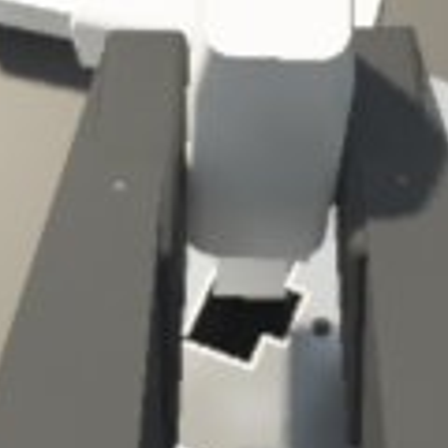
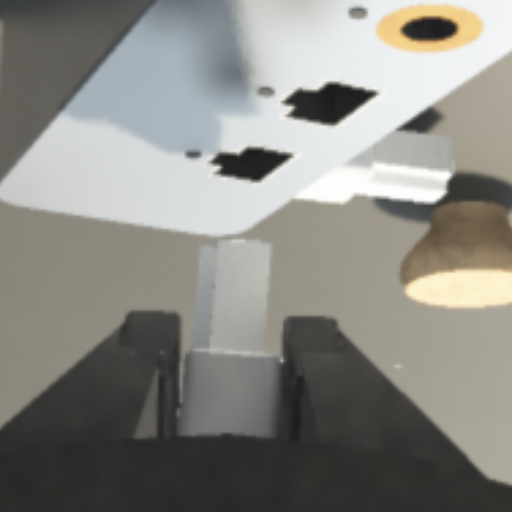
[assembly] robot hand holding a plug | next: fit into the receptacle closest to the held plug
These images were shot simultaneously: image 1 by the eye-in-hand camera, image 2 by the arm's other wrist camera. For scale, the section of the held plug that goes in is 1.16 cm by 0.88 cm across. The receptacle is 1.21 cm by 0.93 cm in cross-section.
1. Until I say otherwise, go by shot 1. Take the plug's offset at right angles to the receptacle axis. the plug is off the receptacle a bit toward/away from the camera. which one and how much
away, 1 mm

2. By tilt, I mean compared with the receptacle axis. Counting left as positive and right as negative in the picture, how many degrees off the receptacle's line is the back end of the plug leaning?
-3°

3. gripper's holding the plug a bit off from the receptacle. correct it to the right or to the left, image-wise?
to the left

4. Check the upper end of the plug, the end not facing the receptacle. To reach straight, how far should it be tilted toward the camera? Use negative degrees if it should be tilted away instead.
-2°

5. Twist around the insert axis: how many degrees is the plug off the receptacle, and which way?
21°, counterclockwise

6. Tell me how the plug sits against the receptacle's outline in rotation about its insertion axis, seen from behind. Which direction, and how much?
Counterclockwise, 21 degrees
